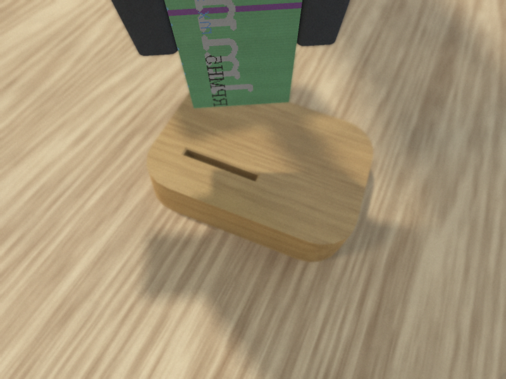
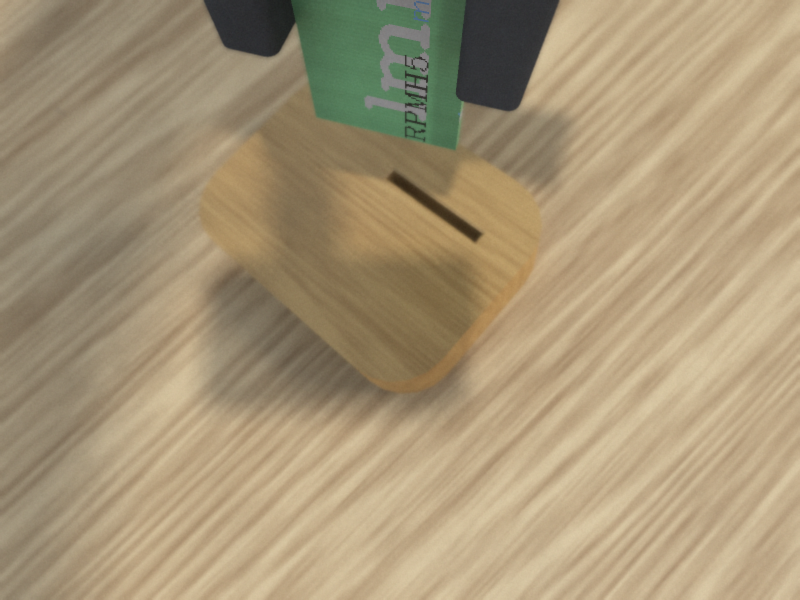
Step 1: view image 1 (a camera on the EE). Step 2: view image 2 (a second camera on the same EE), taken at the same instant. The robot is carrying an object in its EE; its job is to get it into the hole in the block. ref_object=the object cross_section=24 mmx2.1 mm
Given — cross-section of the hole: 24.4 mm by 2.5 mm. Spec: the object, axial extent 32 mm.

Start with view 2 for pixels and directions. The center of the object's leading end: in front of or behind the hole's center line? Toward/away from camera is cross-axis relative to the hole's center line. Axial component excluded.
Behind

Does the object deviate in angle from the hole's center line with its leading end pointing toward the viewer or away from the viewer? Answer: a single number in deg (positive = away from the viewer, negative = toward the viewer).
-4

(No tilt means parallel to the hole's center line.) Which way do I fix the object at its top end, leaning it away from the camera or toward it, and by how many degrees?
Toward the camera, 4°

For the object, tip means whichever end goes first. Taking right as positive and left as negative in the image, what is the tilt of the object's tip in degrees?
-9°

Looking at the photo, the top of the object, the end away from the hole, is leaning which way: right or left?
right

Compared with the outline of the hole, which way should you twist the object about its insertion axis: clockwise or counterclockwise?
Twist it clockwise.

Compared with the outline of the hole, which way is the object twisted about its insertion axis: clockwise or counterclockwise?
It's twisted counterclockwise.

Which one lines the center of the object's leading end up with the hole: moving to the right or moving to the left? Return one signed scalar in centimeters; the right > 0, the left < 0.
0.5
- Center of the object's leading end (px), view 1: (241, 102)
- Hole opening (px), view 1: (220, 164)
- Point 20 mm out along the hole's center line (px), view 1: (221, 119)
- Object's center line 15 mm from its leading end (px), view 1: (238, 58)
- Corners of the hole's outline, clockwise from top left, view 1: (186, 148), (258, 174), (255, 180), (183, 154)
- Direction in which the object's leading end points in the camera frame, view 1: [0.01, 0.40, 0.91]
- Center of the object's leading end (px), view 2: (386, 129)
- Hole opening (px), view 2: (432, 204)
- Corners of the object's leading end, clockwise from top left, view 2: (320, 108), (458, 141), (455, 151), (316, 118)
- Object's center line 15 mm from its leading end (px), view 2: (383, 56)
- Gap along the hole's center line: 2.5 cm
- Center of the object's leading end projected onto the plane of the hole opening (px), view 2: (408, 203)
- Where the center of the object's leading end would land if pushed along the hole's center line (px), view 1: (236, 161)

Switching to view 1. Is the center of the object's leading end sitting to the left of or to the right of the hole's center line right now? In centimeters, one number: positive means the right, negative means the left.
0.5

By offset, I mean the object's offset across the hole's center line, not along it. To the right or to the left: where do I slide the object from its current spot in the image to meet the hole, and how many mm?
To the left, 5 mm

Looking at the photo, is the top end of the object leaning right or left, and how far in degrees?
Left, 6°
